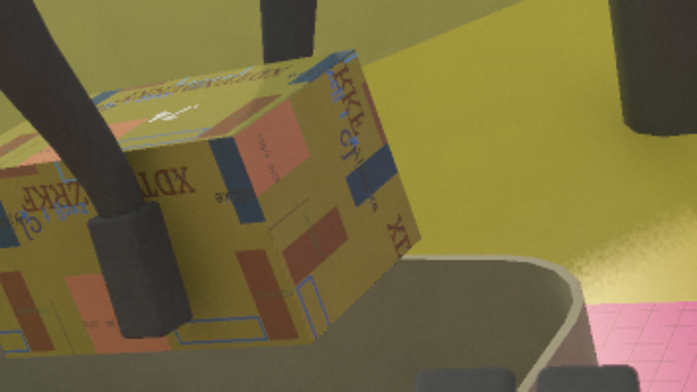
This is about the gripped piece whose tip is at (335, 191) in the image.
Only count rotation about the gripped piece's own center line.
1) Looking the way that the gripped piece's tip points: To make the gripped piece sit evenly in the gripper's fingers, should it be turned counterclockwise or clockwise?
Counterclockwise
